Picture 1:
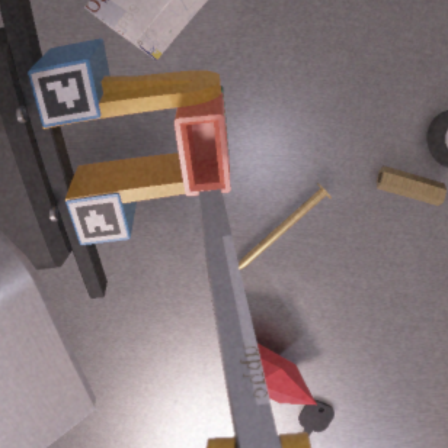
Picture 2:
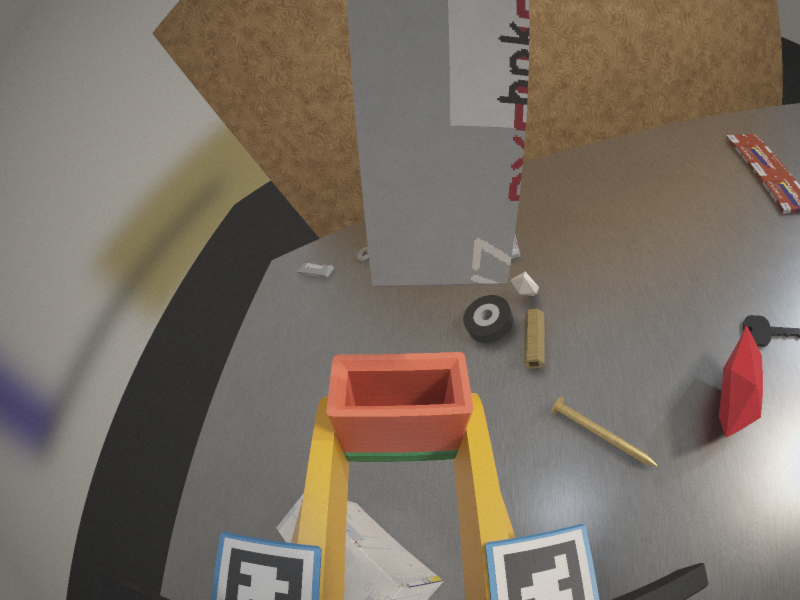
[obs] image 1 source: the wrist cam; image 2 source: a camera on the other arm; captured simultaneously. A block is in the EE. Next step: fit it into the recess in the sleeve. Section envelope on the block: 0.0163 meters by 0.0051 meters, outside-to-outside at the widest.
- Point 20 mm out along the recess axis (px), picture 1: (201, 197)
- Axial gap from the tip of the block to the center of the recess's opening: 0.0212 m
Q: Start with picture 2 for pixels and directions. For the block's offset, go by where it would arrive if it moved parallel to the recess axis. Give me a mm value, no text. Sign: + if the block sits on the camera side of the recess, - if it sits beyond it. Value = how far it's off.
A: -2.4
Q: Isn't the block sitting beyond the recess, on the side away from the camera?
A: Yes
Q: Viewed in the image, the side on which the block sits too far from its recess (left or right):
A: Right
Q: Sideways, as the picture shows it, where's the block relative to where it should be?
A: Too far right
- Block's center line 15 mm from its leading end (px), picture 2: (440, 159)
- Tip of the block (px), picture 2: (439, 277)
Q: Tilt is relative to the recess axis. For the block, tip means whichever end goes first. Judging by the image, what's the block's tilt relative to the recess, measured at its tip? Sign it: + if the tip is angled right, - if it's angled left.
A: 2.3°
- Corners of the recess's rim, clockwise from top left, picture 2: (346, 366), (451, 364), (455, 399), (343, 401)
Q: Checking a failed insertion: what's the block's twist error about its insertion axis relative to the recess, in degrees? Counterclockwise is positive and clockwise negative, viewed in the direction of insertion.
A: -2.1°
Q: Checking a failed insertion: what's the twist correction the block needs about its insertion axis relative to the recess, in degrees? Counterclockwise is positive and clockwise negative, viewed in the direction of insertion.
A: 2.1°
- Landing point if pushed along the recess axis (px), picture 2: (430, 372)
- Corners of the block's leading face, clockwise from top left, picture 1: (201, 192), (218, 190), (221, 243), (206, 245)
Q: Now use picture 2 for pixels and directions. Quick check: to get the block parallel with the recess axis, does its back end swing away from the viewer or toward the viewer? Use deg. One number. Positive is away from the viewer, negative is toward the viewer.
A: -6.0
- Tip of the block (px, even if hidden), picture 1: (212, 218)
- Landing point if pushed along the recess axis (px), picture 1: (212, 173)
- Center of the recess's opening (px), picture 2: (399, 383)
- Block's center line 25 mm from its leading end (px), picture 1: (224, 288)
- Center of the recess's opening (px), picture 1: (203, 157)
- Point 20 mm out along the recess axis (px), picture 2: (397, 295)
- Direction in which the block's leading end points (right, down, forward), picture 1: [-0.17, -0.66, 0.73]
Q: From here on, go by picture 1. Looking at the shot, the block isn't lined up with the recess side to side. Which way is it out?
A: Right
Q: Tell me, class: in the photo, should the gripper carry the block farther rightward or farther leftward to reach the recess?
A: It should carry it farther leftward.
